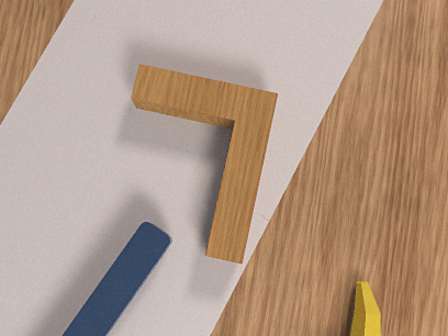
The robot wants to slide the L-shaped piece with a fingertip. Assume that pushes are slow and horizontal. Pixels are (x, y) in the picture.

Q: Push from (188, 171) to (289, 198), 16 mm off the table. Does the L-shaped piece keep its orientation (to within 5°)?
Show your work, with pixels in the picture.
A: In the picture, it goes mostly right.
The center of mass is at (220, 145).
The push's line passes below the center of mass.
Pushing right, below the center of mass, turns it counterclockwise.
Answer: No.
